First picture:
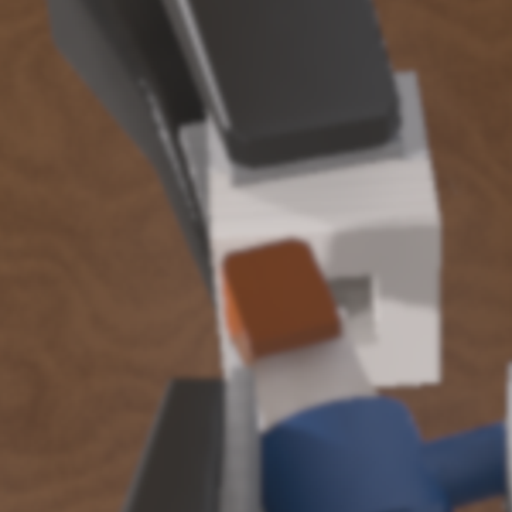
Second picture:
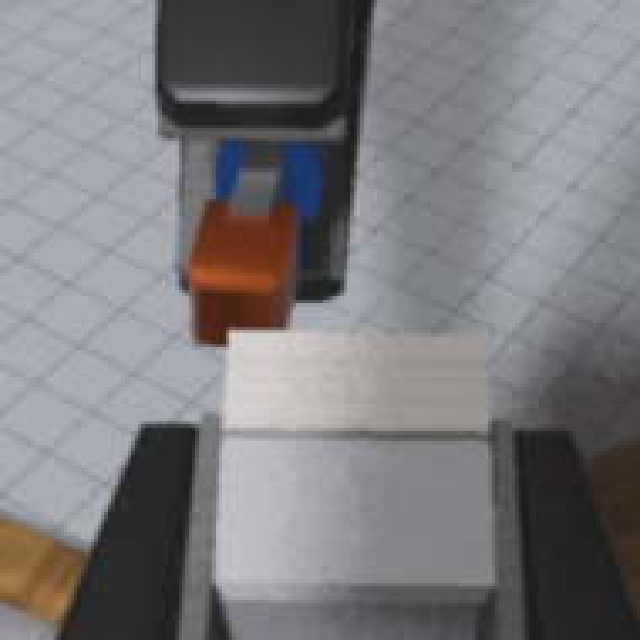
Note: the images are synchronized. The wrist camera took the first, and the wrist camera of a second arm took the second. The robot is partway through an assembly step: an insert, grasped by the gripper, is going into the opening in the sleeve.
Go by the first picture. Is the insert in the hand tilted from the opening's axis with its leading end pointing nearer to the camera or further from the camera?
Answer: nearer
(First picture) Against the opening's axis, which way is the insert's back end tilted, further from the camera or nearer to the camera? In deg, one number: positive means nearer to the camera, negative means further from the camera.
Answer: -6
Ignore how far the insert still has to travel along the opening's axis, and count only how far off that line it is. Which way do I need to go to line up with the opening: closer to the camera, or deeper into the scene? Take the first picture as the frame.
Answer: Deeper into the scene.
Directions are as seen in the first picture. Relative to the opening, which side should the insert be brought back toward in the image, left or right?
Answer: Right
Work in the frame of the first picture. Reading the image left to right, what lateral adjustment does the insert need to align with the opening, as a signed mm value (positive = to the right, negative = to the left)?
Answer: +5.9 mm
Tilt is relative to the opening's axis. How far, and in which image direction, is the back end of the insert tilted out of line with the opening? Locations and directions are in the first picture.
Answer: 13° to the right
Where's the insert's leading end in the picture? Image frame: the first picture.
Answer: (260,267)
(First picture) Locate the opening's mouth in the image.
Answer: (329,313)
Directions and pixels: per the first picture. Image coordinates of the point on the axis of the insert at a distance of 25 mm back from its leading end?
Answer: (347,487)
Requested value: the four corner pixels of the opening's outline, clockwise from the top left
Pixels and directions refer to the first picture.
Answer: (277,281), (377,274), (379,344), (282,351)
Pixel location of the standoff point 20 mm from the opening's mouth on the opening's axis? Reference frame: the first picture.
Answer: (345,474)
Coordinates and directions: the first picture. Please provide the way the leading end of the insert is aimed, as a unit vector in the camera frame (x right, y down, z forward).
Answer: [-0.34, -0.69, 0.64]
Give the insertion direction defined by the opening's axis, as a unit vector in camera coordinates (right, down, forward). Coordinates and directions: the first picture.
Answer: [-0.11, -0.65, 0.75]
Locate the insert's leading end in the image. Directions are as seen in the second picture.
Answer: (232,320)
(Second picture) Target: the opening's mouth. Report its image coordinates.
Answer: (357,406)
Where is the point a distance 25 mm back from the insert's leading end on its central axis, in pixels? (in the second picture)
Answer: (275,154)
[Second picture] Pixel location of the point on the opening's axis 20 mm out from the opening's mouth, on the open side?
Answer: (360,226)
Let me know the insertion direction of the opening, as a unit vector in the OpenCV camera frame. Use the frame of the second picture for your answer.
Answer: [-0.01, 0.79, -0.62]
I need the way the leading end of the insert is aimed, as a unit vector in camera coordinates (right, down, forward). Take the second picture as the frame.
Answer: [-0.10, 0.62, -0.78]
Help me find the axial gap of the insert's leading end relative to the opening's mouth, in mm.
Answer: 4.3 mm
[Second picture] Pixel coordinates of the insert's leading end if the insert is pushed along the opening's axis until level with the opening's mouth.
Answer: (229,362)
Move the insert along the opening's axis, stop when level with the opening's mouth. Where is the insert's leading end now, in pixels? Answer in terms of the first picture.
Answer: (258,234)
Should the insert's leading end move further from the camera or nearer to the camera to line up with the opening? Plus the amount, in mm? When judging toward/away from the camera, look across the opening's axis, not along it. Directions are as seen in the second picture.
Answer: further, 5.6 mm
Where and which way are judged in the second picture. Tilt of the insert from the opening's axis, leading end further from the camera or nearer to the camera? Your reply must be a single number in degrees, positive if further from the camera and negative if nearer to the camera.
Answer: -13
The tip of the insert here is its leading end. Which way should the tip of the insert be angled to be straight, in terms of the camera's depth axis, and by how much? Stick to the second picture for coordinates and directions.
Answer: Away from the camera, 13°
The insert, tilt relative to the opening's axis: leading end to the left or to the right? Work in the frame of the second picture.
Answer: left
